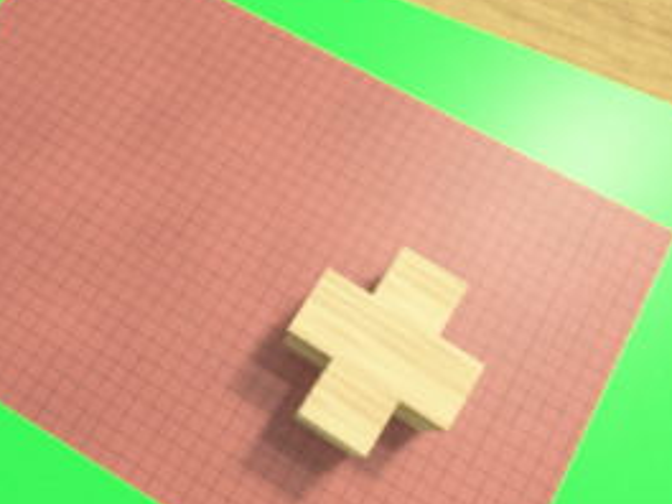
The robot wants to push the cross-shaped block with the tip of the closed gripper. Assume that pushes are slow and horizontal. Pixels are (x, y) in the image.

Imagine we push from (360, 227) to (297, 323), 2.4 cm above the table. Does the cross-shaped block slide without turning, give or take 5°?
No.
